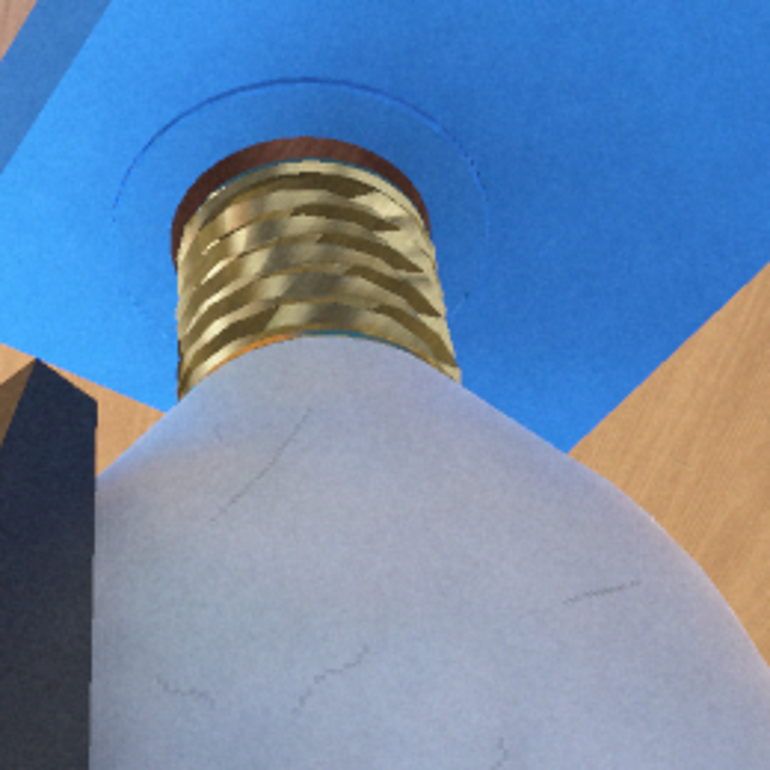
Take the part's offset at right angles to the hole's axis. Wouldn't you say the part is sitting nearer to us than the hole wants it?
Yes
